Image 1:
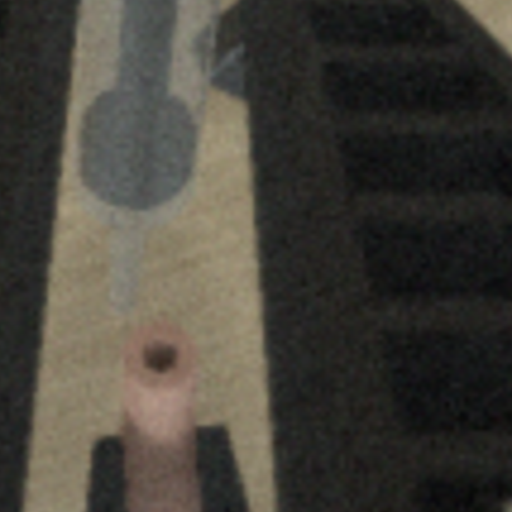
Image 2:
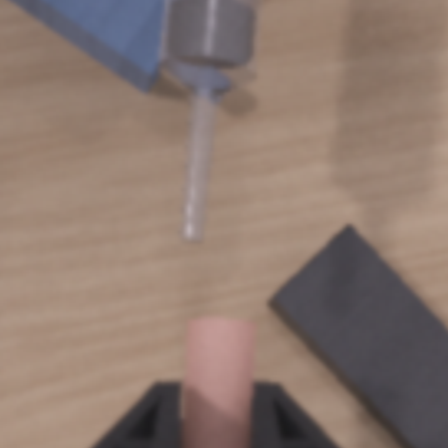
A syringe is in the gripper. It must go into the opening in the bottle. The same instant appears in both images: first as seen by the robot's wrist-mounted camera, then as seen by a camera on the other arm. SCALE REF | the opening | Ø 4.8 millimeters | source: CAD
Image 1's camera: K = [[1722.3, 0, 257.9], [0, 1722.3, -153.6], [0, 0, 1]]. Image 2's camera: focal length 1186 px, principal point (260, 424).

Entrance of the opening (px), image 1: (160, 354)
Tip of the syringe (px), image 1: (121, 304)
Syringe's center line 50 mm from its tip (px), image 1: (149, 17)
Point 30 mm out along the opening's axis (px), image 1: (163, 206)
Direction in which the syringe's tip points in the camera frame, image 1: [-0.11, 0.75, 0.66]
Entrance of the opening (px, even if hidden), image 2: (221, 322)
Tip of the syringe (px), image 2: (191, 240)
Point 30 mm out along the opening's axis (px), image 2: (230, 111)
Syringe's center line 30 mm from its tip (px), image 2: (211, 30)
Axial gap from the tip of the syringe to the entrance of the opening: 11 mm
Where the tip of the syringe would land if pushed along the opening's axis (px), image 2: (188, 321)
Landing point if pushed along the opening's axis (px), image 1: (121, 357)
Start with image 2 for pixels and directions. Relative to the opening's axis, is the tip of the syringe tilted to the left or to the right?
Left
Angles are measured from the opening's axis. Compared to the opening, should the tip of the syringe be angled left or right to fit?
Right.
